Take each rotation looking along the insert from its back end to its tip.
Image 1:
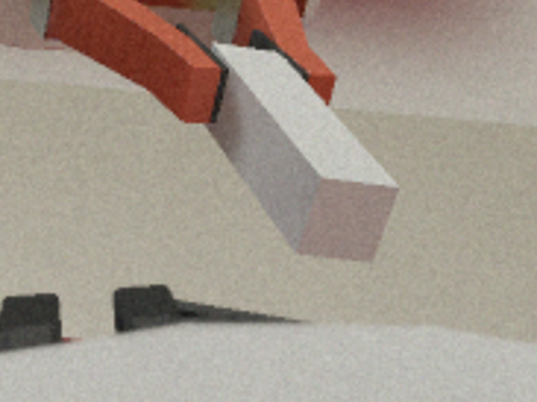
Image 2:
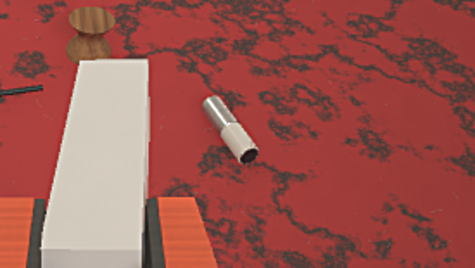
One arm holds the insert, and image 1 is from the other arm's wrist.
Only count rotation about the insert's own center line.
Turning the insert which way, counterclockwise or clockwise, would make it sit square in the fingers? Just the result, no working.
clockwise

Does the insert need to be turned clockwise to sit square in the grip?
yes

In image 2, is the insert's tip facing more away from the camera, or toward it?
away
